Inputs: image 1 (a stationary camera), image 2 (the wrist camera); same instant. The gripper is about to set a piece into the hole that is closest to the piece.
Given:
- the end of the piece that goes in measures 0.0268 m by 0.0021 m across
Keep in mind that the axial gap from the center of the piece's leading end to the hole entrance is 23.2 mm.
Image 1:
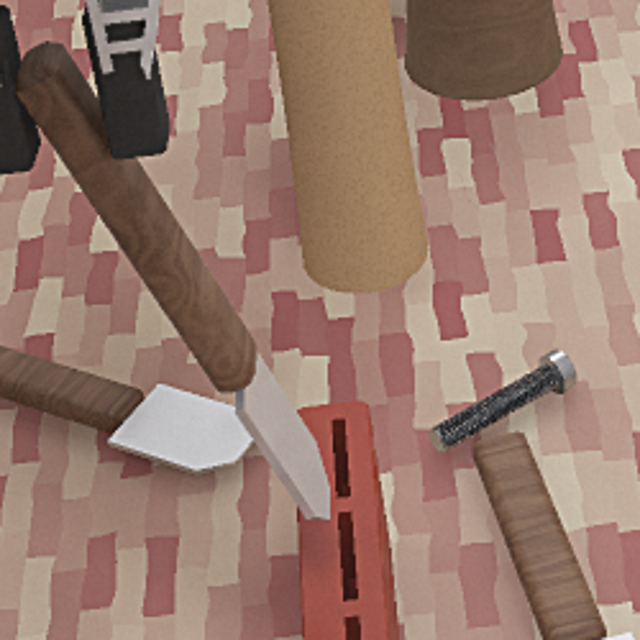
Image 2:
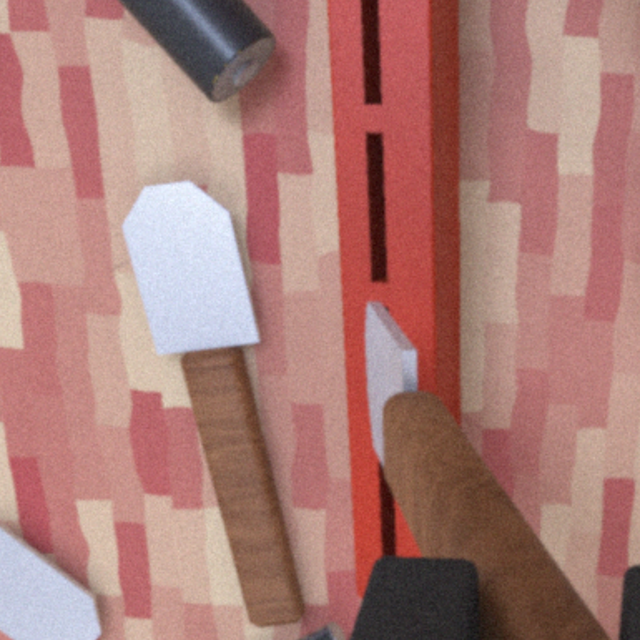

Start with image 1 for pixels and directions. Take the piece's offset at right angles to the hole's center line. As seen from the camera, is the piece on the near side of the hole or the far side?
near

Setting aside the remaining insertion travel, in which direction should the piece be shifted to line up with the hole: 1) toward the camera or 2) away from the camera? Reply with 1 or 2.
2

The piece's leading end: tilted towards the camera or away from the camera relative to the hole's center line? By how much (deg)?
Towards, 9°

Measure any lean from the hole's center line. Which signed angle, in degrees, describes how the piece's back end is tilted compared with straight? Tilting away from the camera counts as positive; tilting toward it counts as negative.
+9°

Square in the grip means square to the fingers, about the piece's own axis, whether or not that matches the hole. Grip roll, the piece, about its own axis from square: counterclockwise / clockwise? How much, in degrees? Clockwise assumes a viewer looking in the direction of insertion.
Clockwise, 1°

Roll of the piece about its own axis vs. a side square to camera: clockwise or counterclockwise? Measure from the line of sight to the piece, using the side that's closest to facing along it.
Clockwise

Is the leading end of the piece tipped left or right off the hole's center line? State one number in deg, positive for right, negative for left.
+19

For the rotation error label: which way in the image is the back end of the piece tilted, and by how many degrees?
Left, 19°

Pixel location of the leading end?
(328, 505)

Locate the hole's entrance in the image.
(347, 555)

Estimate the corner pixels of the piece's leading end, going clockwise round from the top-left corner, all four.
(326, 490), (330, 488), (330, 519), (326, 521)

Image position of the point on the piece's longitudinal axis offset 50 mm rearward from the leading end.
(216, 335)

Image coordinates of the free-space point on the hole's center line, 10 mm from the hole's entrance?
(342, 525)

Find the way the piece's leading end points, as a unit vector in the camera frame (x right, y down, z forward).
[0.43, 0.70, 0.56]

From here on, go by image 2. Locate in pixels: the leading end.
(369, 363)

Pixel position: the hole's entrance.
(382, 375)

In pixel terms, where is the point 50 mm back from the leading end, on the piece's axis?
(425, 461)

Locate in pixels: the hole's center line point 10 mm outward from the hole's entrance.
(374, 383)

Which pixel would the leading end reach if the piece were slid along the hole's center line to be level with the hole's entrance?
(390, 346)

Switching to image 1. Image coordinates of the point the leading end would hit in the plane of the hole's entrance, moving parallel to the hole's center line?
(341, 575)
